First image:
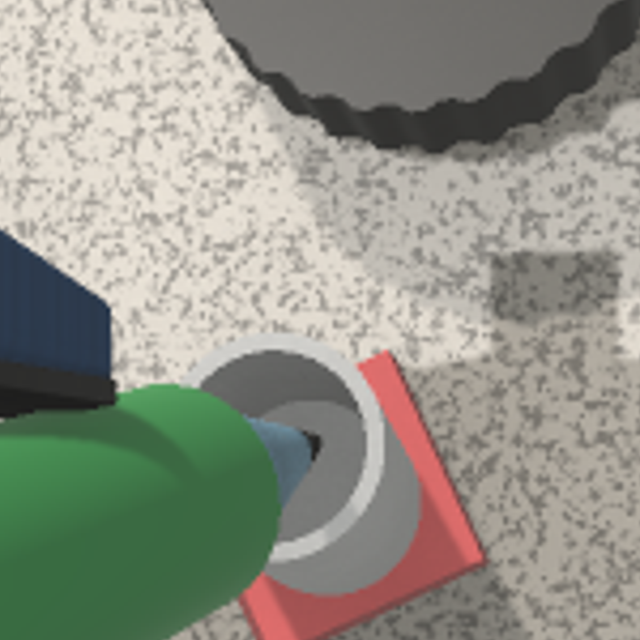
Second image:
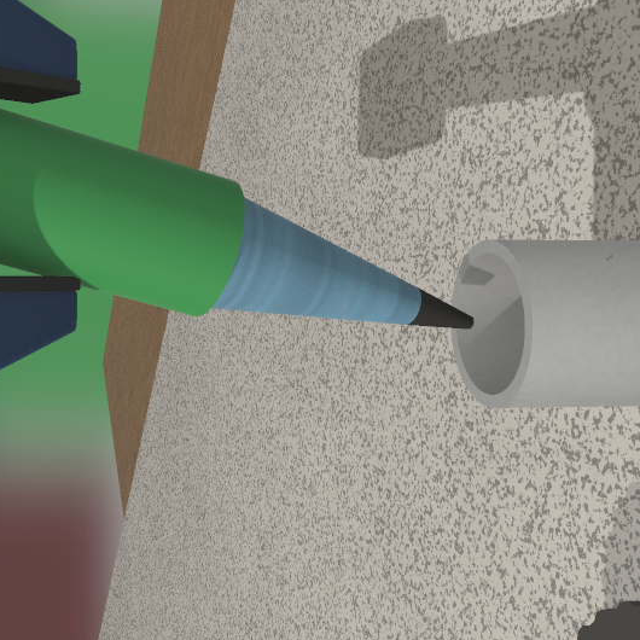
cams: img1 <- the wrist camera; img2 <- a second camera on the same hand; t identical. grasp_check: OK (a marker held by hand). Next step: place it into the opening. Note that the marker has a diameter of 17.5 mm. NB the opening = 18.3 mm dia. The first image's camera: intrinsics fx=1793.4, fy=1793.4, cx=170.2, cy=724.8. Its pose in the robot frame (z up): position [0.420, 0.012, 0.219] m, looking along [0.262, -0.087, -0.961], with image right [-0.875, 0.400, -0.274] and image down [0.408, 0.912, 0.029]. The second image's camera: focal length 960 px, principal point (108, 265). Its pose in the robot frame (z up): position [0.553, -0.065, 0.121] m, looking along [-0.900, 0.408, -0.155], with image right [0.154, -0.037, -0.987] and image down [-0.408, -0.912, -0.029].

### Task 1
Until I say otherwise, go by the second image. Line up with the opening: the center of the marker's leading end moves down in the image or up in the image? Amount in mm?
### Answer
Down, 0.1 mm
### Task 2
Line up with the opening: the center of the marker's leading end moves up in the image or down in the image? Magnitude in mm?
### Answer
Down, 0.1 mm
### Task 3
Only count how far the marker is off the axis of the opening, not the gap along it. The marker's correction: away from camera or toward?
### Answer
Toward the camera.
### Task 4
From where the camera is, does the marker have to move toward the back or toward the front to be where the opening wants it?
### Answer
front
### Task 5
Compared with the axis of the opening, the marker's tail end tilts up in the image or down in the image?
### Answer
Up
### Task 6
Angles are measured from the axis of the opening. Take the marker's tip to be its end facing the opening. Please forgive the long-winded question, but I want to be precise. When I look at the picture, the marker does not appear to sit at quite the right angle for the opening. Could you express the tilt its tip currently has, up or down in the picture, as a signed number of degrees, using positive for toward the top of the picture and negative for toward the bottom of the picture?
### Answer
-14.4°
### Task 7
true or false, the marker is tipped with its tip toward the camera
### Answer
false
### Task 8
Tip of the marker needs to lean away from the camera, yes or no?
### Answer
No
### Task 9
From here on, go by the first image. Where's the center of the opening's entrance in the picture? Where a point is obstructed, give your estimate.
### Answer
(269, 447)
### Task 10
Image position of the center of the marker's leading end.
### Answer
(313, 443)
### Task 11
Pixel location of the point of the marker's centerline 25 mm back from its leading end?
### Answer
(225, 479)
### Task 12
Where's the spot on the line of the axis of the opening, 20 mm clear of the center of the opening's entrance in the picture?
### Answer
(232, 410)
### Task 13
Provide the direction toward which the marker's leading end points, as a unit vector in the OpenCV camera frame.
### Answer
[0.36, -0.26, 0.90]
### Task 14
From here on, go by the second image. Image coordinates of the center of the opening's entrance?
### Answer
(488, 323)
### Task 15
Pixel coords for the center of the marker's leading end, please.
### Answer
(469, 322)
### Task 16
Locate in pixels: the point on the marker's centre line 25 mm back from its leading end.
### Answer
(304, 275)
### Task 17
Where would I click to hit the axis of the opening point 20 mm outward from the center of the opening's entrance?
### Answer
(337, 324)
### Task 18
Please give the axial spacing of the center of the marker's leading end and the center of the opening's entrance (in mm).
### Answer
0.4 mm
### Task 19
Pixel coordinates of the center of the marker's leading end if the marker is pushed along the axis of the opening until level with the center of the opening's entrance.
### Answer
(472, 322)
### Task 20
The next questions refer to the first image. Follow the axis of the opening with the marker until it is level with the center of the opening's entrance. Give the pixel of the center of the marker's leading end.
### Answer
(314, 444)
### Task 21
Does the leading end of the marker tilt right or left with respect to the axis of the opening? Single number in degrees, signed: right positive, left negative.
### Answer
9.1
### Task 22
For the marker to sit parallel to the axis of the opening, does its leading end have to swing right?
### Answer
No
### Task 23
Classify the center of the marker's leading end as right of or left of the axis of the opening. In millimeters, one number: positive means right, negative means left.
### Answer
4.2
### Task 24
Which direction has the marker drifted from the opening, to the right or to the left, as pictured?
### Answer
It has drifted to the right.
